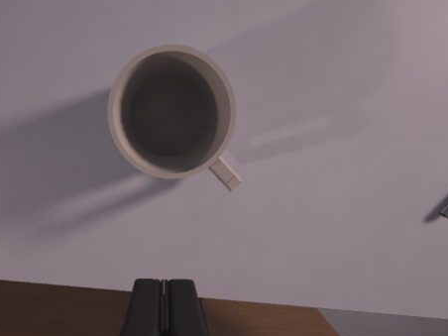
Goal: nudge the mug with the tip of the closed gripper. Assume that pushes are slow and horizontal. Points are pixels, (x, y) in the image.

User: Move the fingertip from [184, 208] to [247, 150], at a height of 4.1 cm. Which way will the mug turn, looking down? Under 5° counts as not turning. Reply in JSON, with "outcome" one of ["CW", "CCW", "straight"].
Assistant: {"outcome": "CCW"}
